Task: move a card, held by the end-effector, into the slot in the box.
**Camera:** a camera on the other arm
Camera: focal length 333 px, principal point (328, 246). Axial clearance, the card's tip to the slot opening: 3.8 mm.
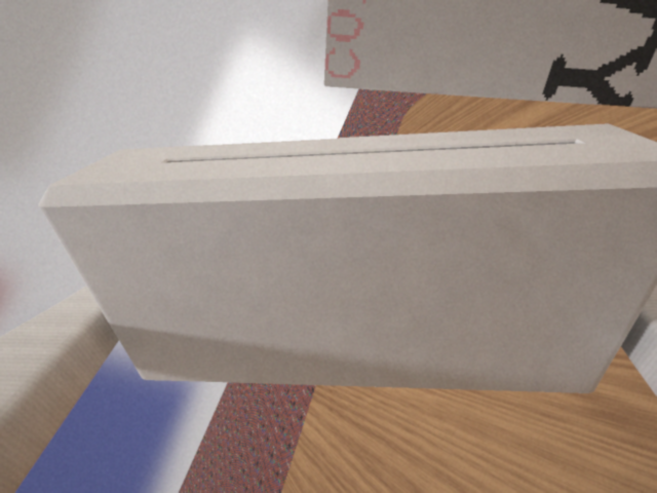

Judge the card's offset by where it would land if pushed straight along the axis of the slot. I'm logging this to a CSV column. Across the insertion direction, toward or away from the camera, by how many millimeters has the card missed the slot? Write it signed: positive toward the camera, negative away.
-13
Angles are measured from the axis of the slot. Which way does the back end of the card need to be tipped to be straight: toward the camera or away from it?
The back end needs to be tipped toward the camera.
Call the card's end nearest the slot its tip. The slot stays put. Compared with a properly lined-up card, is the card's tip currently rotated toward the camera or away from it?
The tip is rotated 7° toward the camera.
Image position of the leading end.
(516, 99)
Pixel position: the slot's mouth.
(357, 151)
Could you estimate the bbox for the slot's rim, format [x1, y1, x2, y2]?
[169, 139, 573, 162]
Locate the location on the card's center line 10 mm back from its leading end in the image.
(542, 12)
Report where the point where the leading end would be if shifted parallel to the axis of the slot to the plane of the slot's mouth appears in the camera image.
(510, 127)
